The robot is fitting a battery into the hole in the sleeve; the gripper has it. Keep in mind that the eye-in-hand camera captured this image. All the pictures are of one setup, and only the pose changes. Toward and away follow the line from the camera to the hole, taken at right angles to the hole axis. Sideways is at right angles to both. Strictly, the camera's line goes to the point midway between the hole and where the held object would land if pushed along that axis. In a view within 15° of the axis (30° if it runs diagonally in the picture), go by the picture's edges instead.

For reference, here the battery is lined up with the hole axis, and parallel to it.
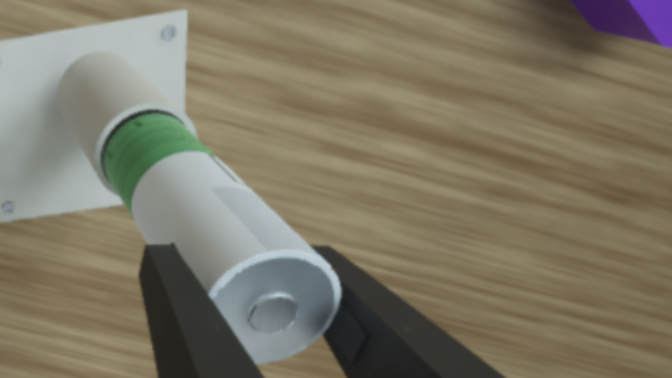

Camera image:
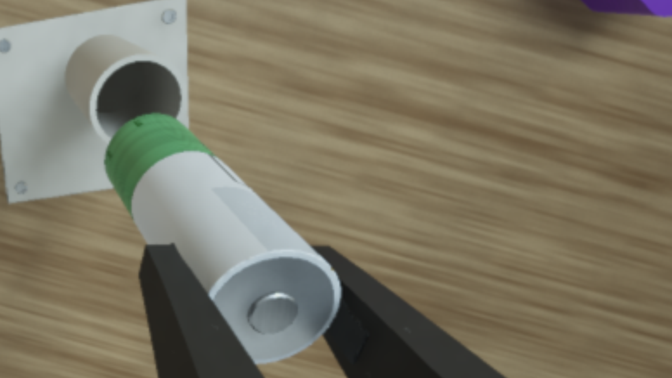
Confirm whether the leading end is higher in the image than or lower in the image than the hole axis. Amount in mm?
9.1 mm lower
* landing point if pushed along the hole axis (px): (132, 138)
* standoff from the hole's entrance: 18.9 mm

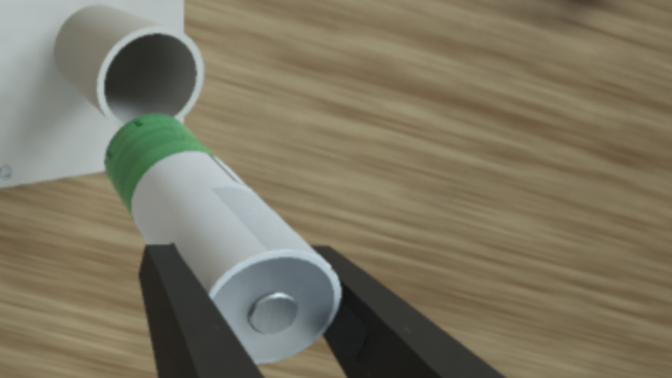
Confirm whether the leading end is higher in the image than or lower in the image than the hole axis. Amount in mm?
16.8 mm lower
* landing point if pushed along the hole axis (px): (143, 152)
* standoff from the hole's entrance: 3.5 mm

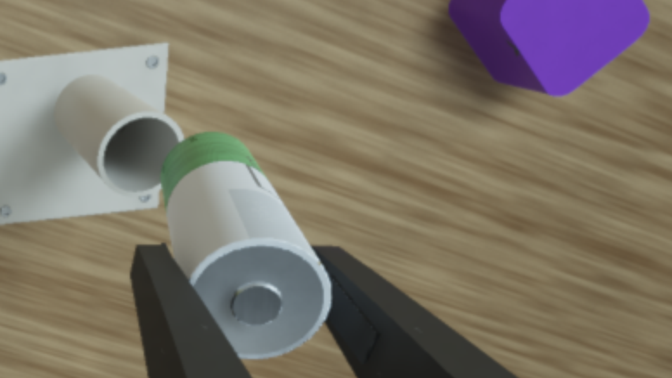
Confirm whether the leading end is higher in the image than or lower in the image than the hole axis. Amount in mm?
4.3 mm higher
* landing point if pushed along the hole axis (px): (160, 140)
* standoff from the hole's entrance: 30.9 mm

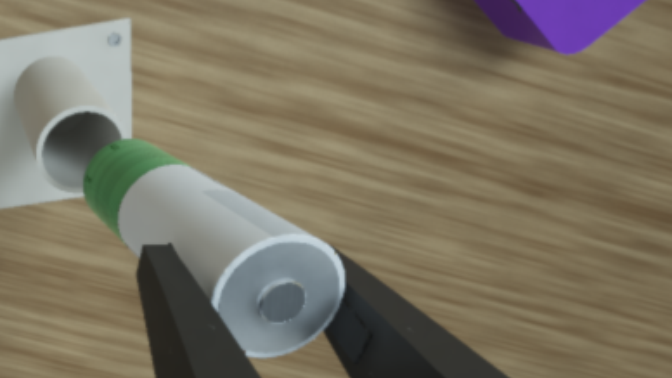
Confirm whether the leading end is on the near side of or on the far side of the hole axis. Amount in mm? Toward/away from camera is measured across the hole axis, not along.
3.7 mm to the far side
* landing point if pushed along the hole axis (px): (105, 151)
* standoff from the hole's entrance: 21.2 mm

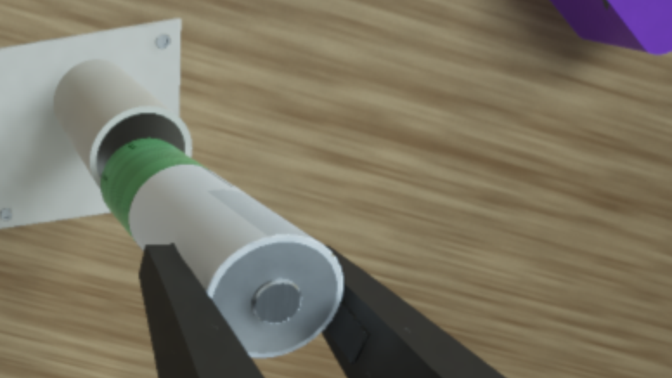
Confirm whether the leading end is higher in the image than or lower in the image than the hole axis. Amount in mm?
4.9 mm lower
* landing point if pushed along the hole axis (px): (138, 175)
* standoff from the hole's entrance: 3.9 mm

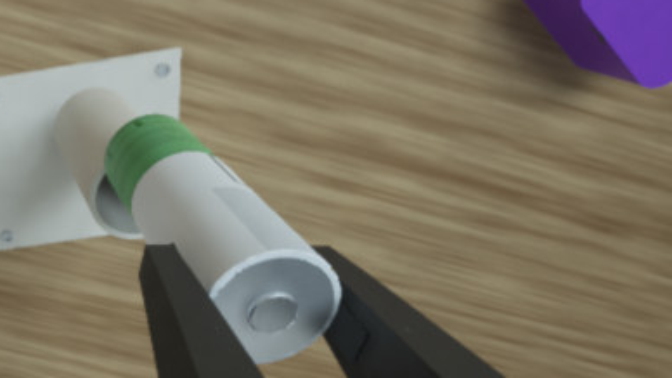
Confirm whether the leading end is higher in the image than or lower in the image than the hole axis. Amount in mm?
10.9 mm higher
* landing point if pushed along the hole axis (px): (145, 153)
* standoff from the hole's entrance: 1.9 mm

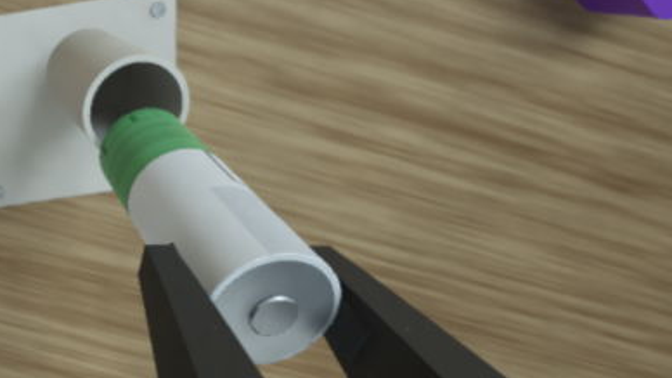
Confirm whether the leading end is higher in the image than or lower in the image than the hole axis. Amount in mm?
9.6 mm lower
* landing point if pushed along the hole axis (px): (141, 149)
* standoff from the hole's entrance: 1.3 mm
